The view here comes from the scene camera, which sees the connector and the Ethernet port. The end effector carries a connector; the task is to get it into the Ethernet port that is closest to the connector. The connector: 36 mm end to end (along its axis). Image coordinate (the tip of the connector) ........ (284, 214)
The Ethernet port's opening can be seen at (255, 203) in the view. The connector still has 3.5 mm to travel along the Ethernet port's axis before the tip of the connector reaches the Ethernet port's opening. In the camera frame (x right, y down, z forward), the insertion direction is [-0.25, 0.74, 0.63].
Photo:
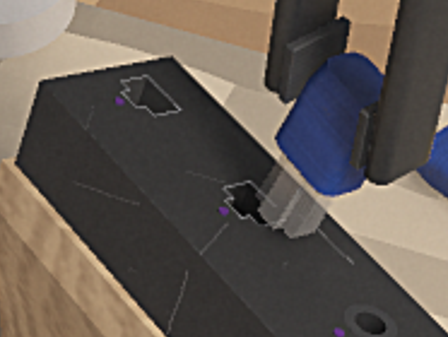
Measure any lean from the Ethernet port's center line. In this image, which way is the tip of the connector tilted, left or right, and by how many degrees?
Left, 6.9 degrees
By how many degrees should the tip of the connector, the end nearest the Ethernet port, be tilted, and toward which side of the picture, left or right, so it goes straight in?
6.9° to the right
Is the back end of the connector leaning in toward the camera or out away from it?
toward
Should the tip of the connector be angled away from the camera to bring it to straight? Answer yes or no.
no
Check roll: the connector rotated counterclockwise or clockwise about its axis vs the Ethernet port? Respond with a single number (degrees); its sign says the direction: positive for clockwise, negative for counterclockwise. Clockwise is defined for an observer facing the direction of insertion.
-2.9
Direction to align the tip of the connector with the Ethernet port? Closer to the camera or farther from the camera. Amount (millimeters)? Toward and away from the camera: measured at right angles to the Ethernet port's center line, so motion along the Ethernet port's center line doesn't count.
Farther, 4.6 mm
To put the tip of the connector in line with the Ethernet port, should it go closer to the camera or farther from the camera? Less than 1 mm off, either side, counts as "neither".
Farther
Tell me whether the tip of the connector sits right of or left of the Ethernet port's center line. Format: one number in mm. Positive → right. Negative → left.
6.2
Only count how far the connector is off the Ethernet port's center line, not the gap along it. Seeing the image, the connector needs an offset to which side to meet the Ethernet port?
The left
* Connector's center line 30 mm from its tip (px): (351, 107)
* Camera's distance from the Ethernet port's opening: 38.8 cm
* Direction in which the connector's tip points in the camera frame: [-0.34, 0.65, 0.69]
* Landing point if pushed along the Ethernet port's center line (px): (278, 228)
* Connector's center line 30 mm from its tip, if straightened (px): (336, 92)
